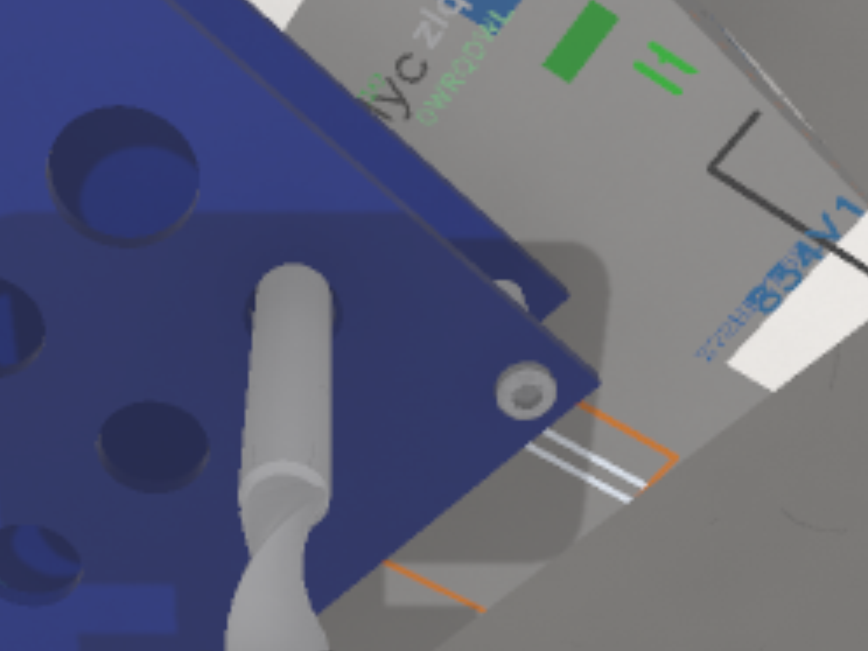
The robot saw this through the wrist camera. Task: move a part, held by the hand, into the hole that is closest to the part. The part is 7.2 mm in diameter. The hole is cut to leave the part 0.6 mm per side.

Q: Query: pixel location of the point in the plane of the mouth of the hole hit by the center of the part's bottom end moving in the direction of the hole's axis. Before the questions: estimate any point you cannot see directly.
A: (293, 292)
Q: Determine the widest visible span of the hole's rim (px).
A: 85 px
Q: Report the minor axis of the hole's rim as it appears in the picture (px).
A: 74 px
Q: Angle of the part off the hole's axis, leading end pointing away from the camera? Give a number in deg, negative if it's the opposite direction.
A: -1
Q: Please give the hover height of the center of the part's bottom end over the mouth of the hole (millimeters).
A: 0.3 mm
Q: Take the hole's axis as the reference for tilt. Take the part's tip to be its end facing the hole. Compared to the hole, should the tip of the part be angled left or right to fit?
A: Left.
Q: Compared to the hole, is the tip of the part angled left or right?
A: Right.
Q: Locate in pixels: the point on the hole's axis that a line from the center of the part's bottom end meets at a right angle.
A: (293, 317)
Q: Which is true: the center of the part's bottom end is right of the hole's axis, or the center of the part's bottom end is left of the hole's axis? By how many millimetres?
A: Right, 0.1 mm
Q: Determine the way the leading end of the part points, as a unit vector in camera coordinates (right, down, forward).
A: [0.04, -0.57, 0.82]
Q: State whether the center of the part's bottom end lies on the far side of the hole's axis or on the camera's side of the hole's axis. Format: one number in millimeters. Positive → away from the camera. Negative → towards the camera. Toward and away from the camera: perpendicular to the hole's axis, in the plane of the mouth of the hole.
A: -2.6
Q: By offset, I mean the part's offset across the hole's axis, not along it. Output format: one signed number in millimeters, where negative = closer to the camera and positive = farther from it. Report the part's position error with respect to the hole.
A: -2.6
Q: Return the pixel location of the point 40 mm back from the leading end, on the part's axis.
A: (281, 561)
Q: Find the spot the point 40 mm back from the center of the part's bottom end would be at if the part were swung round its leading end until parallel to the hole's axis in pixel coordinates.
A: (299, 553)
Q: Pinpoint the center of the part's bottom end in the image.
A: (293, 293)
